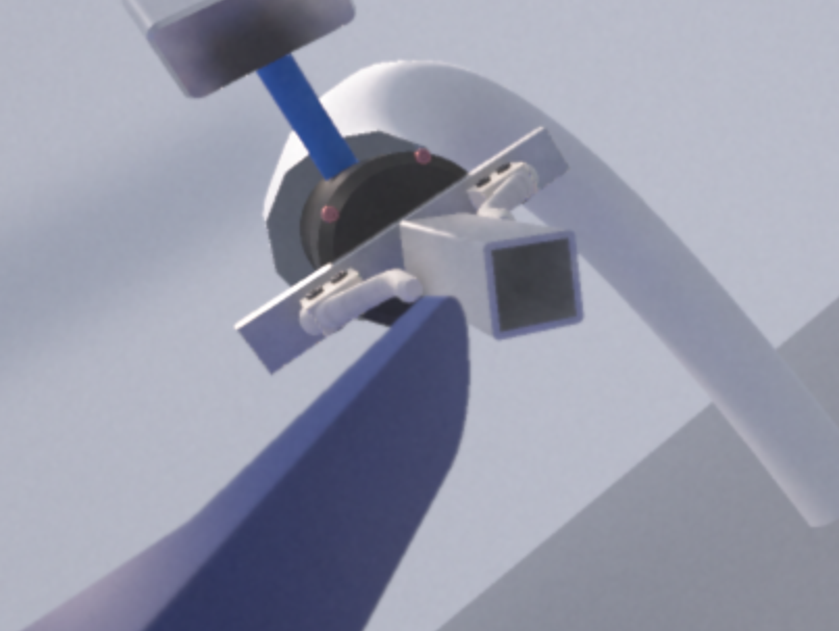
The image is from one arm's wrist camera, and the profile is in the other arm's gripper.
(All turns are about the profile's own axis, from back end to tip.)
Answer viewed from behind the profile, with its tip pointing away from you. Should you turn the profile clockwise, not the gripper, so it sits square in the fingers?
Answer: yes

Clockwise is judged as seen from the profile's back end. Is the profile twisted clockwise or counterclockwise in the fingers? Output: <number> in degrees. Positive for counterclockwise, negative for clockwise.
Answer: 26

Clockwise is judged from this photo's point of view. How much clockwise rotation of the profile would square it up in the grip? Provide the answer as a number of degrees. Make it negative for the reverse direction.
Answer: -26

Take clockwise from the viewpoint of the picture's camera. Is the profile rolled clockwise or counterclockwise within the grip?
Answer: clockwise
